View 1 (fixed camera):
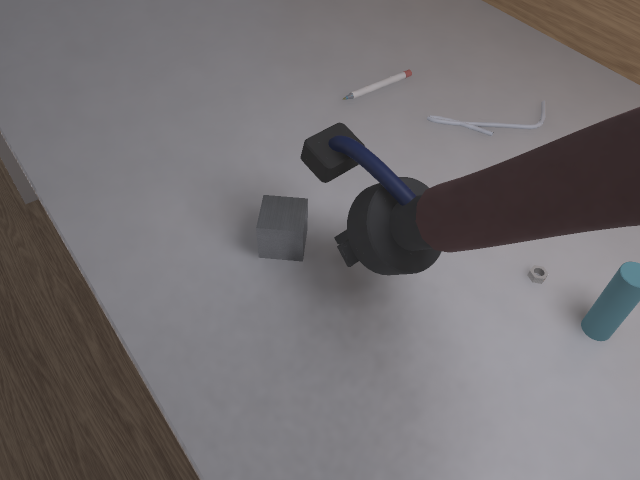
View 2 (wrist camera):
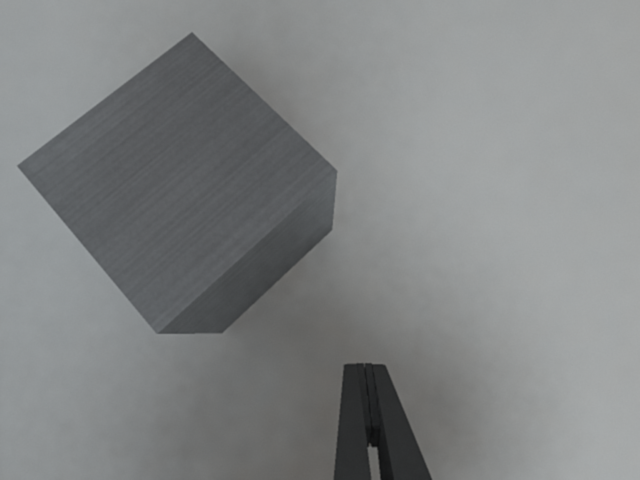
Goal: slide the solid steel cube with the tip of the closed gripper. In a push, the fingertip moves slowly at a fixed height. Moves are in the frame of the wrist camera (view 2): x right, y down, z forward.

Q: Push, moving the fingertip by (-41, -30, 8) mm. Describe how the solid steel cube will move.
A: It slides, and turns clockwise by about 25° (seen from above).

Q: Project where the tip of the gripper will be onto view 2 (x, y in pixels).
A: (206, 250)

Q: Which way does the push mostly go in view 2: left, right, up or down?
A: left
